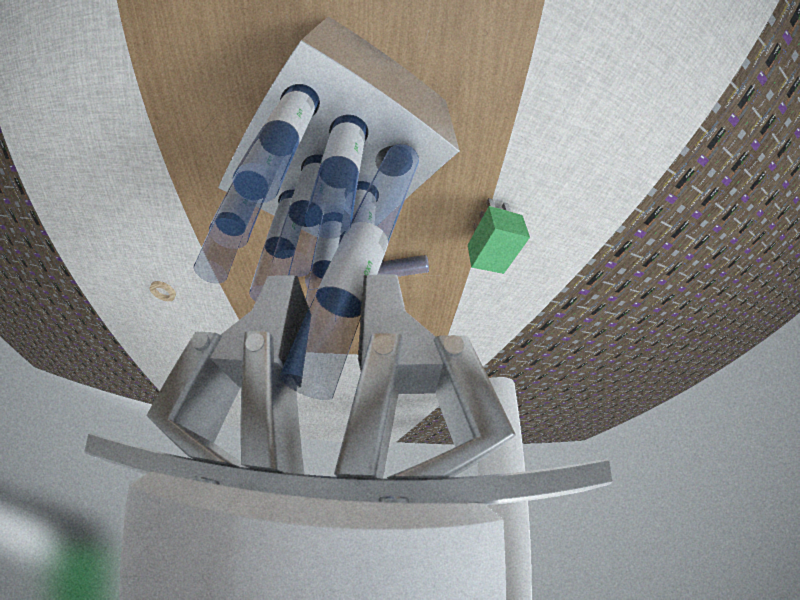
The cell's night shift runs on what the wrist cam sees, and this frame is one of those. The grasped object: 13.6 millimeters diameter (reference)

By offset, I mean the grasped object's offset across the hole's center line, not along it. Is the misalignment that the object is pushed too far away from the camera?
No
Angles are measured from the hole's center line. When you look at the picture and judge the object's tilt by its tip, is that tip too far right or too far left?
The tip is too far right.
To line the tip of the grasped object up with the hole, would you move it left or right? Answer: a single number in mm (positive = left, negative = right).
+3.9
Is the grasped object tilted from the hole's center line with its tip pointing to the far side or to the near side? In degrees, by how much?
Far side, 1 deg
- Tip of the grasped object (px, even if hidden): (403, 157)
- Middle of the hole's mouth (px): (394, 161)
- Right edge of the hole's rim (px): (412, 161)
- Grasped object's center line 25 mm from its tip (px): (387, 191)
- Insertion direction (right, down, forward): [0.00, -0.81, 0.58]
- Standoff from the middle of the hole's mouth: 3.5 mm
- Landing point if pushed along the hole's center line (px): (403, 153)
